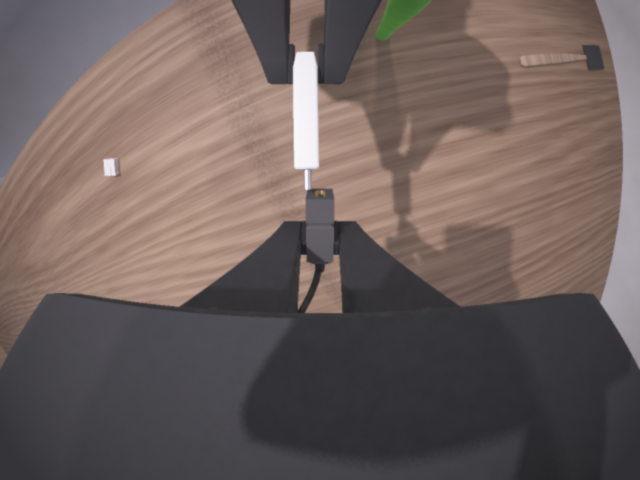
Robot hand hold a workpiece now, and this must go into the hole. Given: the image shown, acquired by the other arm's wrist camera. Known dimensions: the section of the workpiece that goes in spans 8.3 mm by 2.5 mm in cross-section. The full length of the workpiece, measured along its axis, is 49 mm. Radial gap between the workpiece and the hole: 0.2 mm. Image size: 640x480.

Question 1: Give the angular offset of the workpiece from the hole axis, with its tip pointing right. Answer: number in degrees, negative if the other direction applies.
0.8
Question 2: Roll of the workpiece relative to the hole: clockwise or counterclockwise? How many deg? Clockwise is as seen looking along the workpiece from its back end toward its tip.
counterclockwise, 0.6°
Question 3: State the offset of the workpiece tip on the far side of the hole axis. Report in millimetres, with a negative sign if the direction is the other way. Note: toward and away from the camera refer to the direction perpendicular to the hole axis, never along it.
2.0
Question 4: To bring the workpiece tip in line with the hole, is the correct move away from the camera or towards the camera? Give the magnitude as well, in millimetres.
towards, 2.0 mm
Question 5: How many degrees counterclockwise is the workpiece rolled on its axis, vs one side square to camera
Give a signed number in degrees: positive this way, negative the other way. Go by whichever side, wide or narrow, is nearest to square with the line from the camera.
-2.1
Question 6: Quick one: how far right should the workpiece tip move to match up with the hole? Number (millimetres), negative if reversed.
4.1
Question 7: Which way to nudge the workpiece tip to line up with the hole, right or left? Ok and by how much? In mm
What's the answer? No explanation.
right, 4.1 mm
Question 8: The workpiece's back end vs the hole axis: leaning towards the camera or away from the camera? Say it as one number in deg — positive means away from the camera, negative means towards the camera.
11.9
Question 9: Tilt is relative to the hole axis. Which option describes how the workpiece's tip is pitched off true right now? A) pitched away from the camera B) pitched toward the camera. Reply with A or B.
B
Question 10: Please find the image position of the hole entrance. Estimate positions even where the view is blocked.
[320, 193]
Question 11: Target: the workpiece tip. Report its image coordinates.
[307, 189]
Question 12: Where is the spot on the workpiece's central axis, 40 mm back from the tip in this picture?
[306, 79]
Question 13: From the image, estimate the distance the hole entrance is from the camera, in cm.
9.3 cm
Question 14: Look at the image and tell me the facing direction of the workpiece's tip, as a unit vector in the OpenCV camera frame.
[0.02, 0.98, 0.22]
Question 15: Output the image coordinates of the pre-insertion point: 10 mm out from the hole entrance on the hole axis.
[320, 164]
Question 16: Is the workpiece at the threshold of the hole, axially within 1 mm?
yes
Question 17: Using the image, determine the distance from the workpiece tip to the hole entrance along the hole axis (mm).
1.0 mm
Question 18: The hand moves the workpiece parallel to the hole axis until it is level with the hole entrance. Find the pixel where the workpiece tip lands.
[308, 192]
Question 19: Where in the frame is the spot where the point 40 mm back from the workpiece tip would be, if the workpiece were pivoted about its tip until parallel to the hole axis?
[307, 72]
